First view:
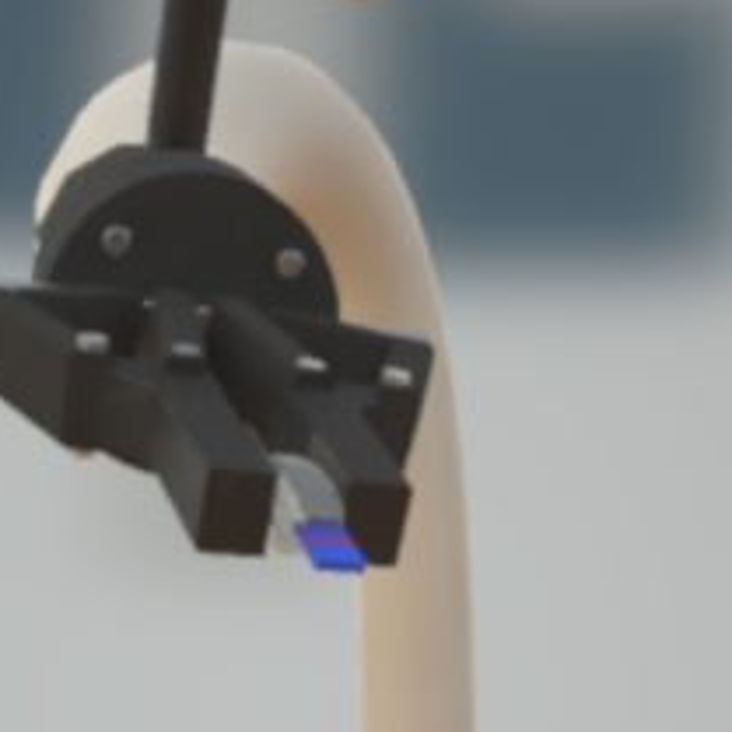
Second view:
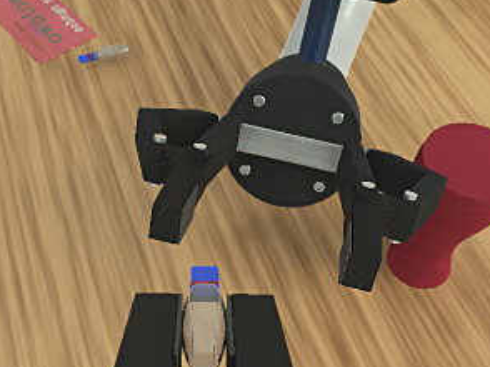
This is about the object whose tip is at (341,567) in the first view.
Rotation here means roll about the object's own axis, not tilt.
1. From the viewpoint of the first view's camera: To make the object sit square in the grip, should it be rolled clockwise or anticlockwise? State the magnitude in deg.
0.0 deg

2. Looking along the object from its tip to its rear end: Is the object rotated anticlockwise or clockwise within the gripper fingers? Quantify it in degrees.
0.0 deg
